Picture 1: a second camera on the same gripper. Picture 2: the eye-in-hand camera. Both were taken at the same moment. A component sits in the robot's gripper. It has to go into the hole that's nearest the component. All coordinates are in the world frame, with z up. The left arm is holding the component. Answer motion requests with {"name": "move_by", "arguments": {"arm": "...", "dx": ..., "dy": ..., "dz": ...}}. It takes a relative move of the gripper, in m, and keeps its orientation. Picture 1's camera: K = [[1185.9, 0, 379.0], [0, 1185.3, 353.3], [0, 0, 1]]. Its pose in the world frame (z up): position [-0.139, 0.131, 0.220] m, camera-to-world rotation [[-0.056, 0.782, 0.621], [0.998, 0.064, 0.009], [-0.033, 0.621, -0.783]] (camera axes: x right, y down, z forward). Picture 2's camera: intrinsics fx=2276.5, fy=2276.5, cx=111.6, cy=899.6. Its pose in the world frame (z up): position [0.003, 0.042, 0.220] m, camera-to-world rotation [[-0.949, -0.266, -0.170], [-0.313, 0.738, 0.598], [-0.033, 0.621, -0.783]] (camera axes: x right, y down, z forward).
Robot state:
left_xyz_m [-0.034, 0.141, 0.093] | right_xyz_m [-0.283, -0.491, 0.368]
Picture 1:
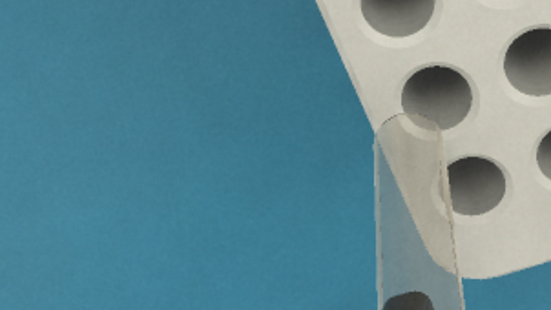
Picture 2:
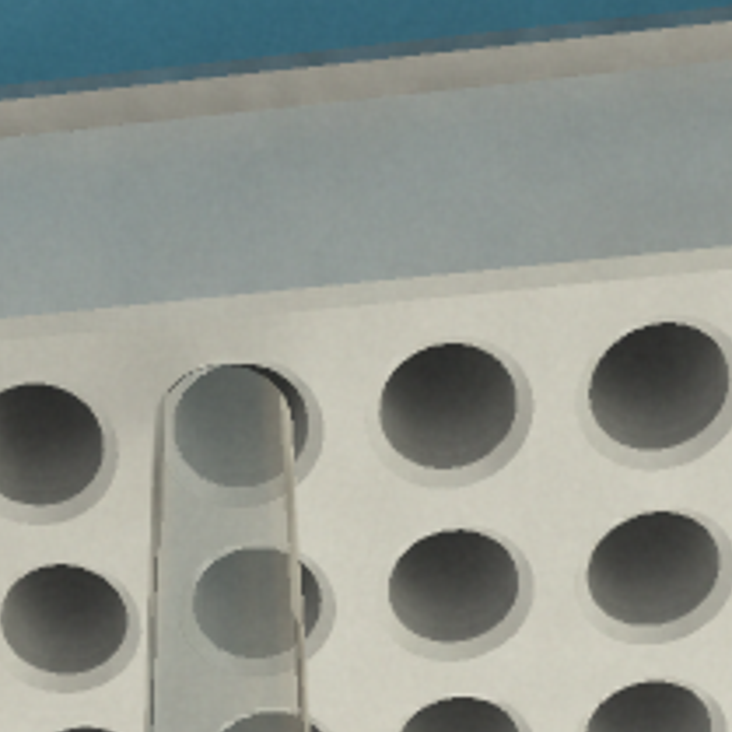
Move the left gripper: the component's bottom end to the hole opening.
{"name": "move_by", "arguments": {"arm": "left", "dx": -0.004, "dy": 0.005, "dz": -0.010}}
